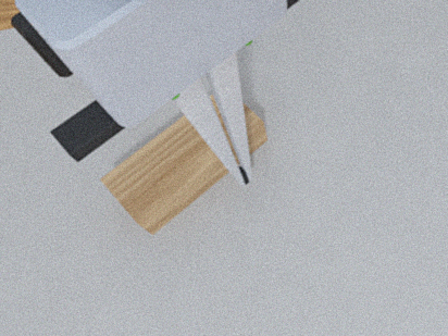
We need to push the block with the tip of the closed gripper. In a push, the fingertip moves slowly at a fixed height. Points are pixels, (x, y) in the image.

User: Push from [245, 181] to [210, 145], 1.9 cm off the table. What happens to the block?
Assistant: It slides, and turns counterclockwise by about 15° (seen from above).
